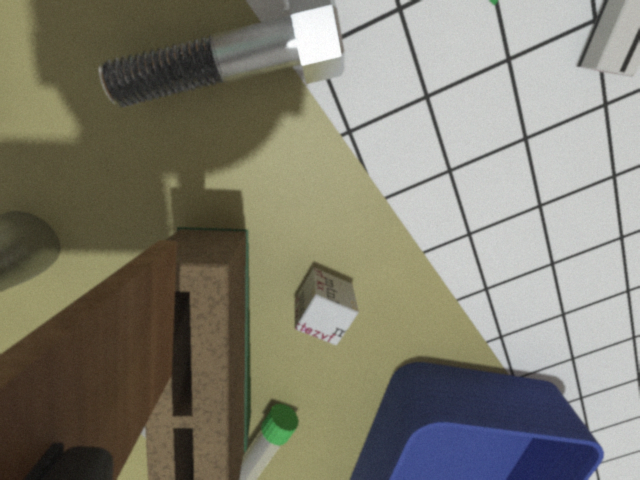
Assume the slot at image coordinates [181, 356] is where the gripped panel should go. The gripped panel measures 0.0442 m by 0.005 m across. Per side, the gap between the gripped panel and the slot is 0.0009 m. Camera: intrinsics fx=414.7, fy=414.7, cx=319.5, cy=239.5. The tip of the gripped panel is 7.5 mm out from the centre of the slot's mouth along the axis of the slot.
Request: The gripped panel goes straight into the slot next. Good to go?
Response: No. Twist the gripped panel 4° anticlockwise, as seen from its back end. Shift the gripped panel 1.2 mm to the right and 19.7 mm toward the bottom of the picture. Then guide it straight in.

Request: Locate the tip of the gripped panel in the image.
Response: (165, 310)

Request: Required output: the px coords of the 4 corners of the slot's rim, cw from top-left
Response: (168, 290), (189, 291), (192, 416), (172, 416)

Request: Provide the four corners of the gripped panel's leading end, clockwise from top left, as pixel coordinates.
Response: (159, 239), (176, 241), (171, 375), (155, 374)

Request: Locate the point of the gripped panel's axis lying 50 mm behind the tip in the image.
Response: (87, 412)

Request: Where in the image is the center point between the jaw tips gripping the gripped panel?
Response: (37, 468)

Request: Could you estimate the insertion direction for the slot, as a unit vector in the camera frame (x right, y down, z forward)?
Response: [-0.06, -0.23, 0.97]

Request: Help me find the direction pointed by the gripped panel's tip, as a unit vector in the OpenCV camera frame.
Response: [-0.06, -0.23, 0.97]

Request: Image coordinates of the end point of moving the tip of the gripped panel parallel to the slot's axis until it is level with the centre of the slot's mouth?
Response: (172, 301)
